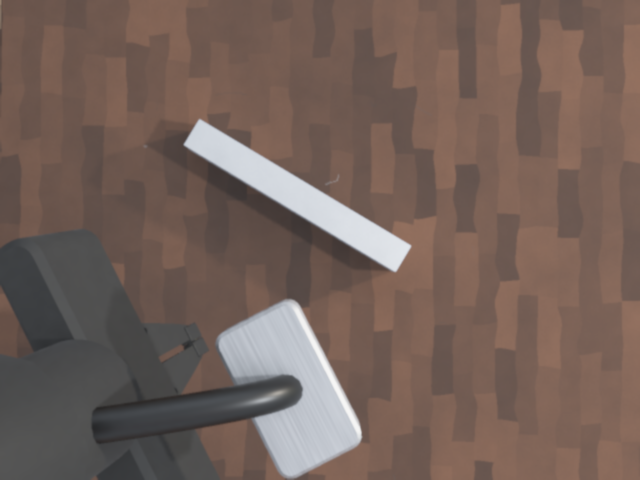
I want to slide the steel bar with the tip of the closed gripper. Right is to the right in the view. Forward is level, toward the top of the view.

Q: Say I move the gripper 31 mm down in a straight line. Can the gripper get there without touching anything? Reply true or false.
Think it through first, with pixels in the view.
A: Path of the gripper's tip: (197, 338) to (204, 334)
Height above the table: 70 mm to 39 mm
Nothing is in the way.
Answer: true
